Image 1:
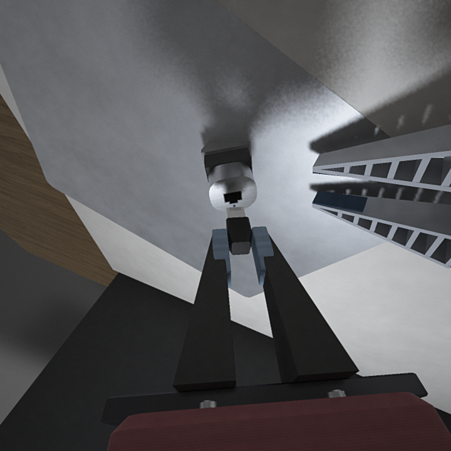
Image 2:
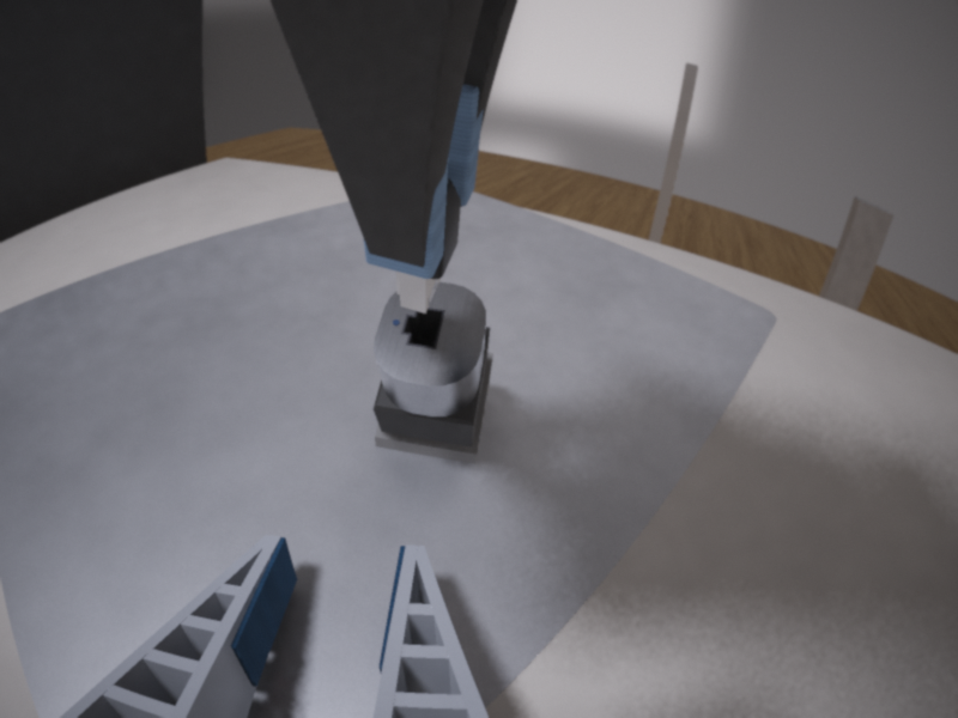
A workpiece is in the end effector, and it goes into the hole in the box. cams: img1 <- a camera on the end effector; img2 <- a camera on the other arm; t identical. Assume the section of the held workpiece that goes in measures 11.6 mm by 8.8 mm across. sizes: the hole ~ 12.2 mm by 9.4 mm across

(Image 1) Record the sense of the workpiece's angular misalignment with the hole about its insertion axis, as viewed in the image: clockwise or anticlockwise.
clockwise
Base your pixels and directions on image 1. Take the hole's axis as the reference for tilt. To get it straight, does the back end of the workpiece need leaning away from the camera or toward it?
Away from the camera
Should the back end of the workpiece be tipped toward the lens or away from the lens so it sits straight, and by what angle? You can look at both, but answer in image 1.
Away from the lens, 3°
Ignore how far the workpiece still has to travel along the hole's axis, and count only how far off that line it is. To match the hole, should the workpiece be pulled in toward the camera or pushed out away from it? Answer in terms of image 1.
Pulled in
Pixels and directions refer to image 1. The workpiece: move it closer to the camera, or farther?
Closer
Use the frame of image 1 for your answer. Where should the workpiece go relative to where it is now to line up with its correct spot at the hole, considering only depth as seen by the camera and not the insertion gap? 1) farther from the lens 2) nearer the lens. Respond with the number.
2
